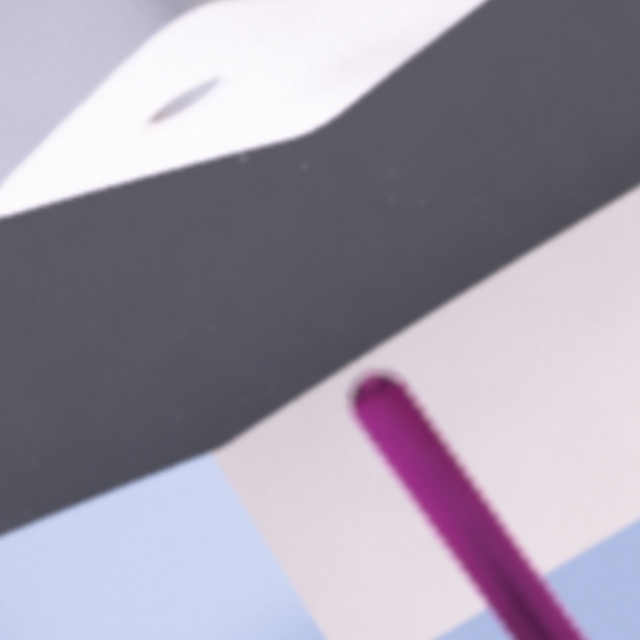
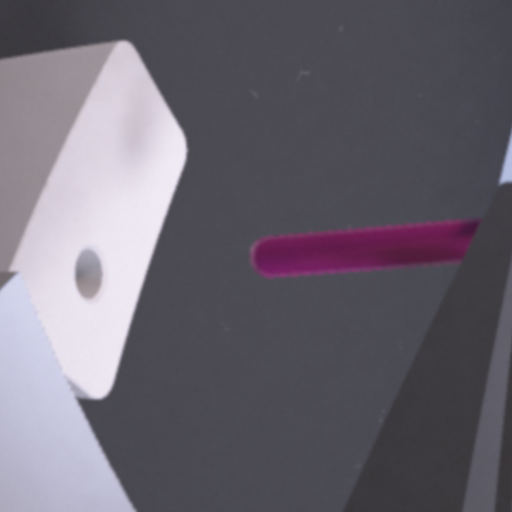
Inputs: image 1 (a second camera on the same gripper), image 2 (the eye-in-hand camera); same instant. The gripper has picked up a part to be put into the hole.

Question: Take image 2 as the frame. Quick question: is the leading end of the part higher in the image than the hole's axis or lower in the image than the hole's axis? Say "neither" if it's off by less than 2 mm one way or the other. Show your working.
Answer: Tip at (252, 258), hole at (91, 274)
Gap along the axis ≈ 38.8 mm
Pushed straight in, it lands at (104, 258)
Its miss has a component of 15.2 px up in the image
Scale that way ≈ 4.59 px/mm
Offset = 15.2 / 4.59 = 3.3 mm
Answer: Higher
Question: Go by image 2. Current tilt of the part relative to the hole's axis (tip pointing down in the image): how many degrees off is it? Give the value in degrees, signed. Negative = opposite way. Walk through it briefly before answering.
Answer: Tip at (252, 258)
30 mm back along its center line: (387, 247)
If it were straight, that would be at (389, 256)
The difference has a component of 9.2 px up in the image
At about 5.17 px/mm, that's 9.2 / 5.17 = 1.8 mm
Its tail end leans asin(1.8 / 30) = 3° that way, so its tip points down in the image
Answer: 3
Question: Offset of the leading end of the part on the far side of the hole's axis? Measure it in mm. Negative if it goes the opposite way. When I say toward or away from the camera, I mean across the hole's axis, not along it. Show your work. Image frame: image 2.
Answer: Image 2: tip at (252, 258), hole at (91, 274)
Image 1: tip at (360, 374), hole at (186, 105)
Let g be the gap along the axis, d the offset away from image 2's camera, and s the offset downward in image 2
s ≈ -3.3 mm
In image 2 it looks 33.6 mm out along the axis: 0.79 g + 0.62 d + 0.01 s = 33.6
In image 1 it looks 39.0 mm out along the axis: 0.97 g + 0.24 d - 0.1 s = 39.0
Solving: g = 38.6 mm, d = 5.0 mm
Answer: 5.0
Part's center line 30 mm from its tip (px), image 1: (502, 574)
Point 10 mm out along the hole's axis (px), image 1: (227, 174)
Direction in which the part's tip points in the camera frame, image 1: [-0.57, -0.81, -0.15]
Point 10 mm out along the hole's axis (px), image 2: (127, 274)
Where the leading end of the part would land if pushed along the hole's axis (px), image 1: (200, 111)
